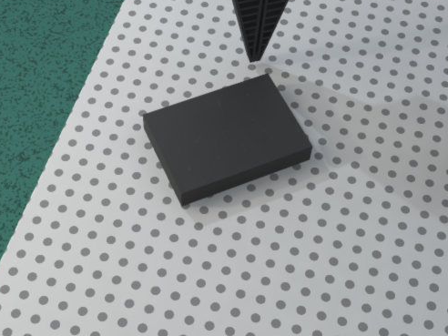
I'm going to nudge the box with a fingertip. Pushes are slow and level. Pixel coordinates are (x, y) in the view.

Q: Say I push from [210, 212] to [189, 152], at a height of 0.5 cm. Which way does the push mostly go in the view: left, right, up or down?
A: up

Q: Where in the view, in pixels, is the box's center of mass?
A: [226, 137]

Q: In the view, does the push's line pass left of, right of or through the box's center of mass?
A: Left of it

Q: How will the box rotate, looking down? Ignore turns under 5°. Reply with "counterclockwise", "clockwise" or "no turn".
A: clockwise
